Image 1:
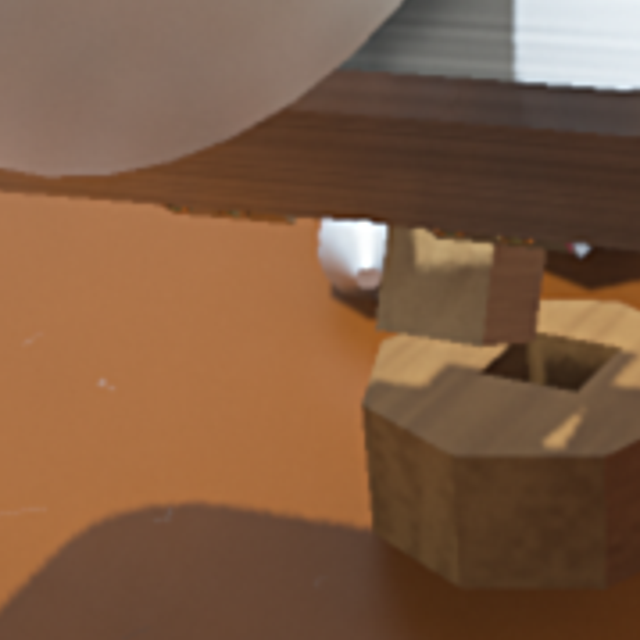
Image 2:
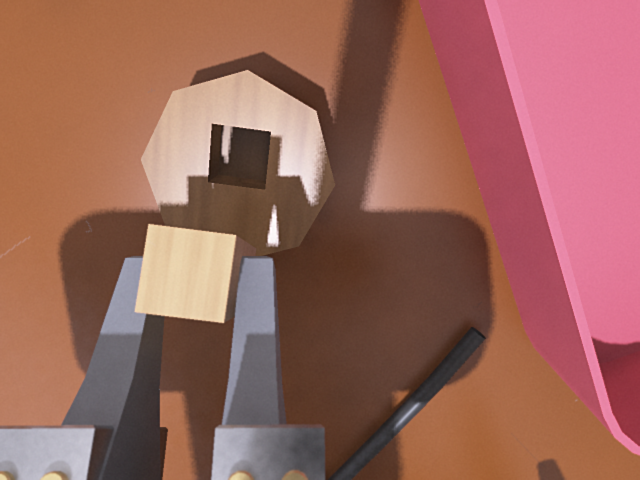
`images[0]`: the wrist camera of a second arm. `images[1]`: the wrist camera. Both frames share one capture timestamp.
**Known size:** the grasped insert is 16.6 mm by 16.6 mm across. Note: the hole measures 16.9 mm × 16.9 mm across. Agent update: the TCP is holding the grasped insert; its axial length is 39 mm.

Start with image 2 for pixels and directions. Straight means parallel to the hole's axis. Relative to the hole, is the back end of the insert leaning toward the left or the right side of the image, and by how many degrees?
Toward the right side, 1.6 degrees
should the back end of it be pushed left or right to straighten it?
left
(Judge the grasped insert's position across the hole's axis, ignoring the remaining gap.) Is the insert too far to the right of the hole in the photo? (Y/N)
N
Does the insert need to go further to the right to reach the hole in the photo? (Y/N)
Y
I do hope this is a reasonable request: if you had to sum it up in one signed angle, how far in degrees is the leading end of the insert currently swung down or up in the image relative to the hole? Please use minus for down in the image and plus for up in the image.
-20.9°
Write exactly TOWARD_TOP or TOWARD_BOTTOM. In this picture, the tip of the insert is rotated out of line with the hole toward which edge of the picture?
TOWARD_BOTTOM
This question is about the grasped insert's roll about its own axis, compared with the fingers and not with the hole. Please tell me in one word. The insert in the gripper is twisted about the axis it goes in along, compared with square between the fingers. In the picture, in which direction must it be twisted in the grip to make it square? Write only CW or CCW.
CCW
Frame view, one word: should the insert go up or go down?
up
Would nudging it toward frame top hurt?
No
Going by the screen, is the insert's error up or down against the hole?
The error is down on the screen.
